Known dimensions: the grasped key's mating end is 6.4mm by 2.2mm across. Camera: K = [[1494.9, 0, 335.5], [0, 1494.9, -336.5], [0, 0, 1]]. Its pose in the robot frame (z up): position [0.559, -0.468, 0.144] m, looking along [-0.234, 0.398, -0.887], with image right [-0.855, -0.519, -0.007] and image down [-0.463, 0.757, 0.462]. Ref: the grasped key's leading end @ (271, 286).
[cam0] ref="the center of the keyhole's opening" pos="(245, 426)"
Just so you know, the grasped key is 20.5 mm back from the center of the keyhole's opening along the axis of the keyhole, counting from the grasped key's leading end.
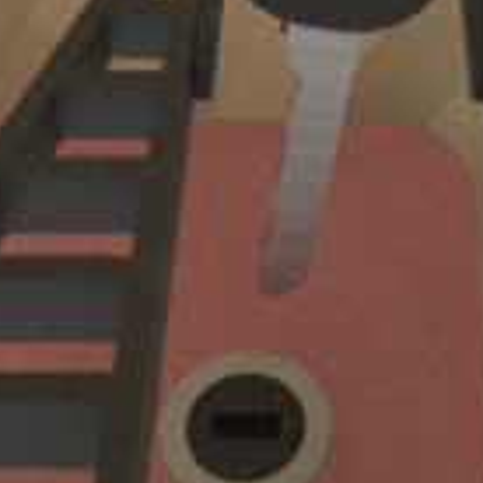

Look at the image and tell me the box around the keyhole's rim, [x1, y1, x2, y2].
[210, 413, 280, 439]

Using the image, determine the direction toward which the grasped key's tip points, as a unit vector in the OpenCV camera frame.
[-0.16, 0.88, 0.45]

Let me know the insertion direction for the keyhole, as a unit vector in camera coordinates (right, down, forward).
[0.00, 0.89, 0.46]

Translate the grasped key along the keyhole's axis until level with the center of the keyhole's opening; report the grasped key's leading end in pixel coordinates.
(275, 426)

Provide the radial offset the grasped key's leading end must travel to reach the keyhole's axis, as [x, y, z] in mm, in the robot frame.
[2.6, 1.5, 0.0]

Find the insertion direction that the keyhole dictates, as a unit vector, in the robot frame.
[-0.52, 0.86, 0.00]

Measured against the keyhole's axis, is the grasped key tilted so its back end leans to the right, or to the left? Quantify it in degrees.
8.9° right

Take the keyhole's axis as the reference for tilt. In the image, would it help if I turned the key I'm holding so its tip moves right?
Yes

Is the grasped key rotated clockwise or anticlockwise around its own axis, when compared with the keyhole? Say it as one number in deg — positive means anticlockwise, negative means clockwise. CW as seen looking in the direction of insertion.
0.0
